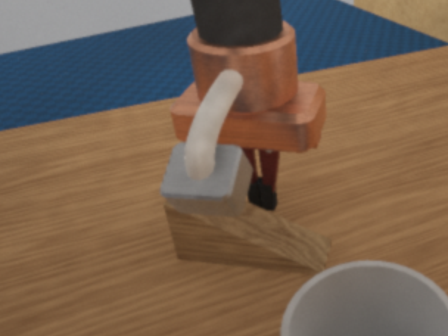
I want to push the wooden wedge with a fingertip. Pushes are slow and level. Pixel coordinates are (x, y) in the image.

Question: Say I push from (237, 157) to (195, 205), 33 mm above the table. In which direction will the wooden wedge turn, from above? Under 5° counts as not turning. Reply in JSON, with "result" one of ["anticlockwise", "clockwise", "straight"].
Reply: {"result": "anticlockwise"}
